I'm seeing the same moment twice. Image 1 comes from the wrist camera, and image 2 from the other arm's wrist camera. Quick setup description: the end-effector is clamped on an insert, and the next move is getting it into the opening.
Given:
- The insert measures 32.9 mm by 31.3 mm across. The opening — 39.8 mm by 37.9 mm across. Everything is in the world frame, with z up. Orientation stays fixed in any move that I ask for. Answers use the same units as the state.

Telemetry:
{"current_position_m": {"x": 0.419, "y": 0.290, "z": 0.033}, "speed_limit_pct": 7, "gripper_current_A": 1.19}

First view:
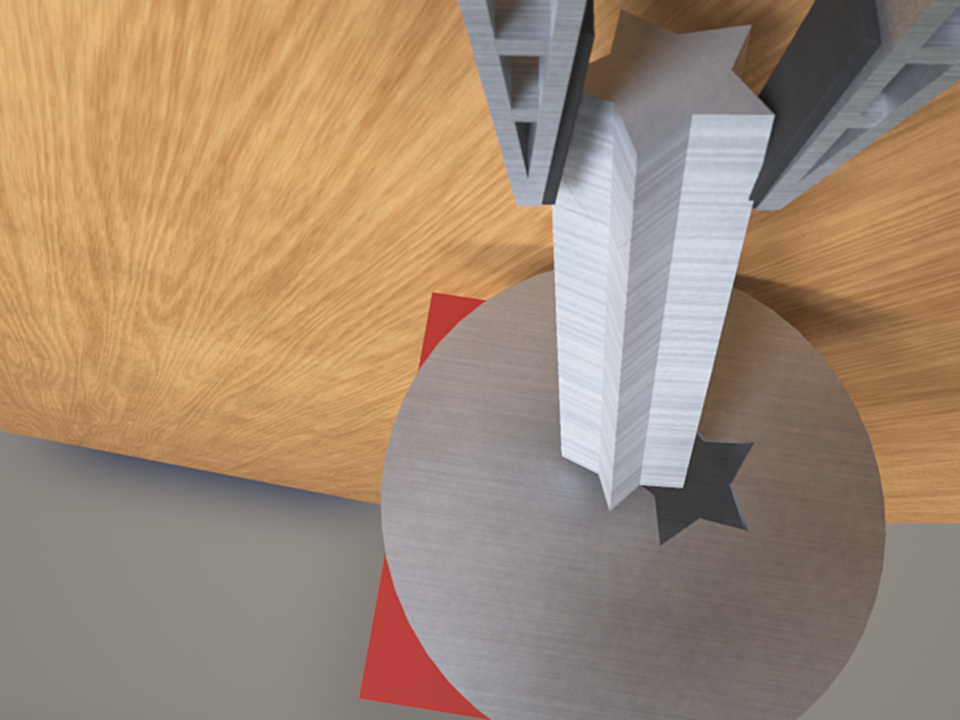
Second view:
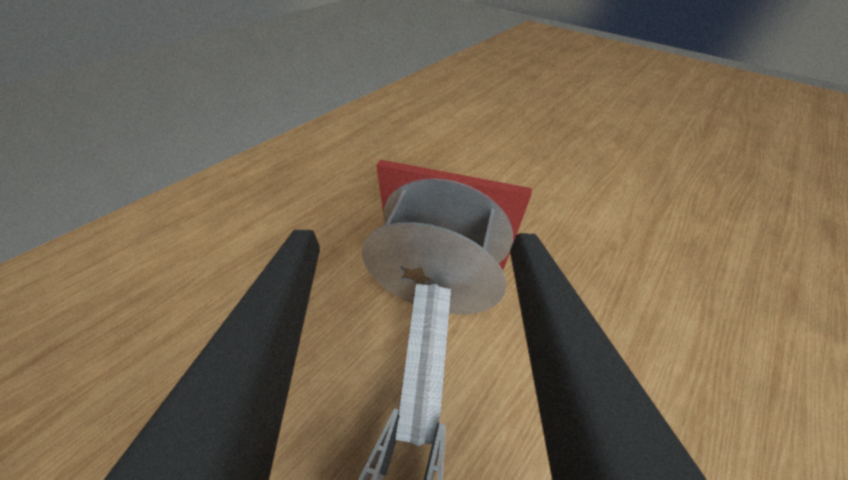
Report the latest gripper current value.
1.19 A
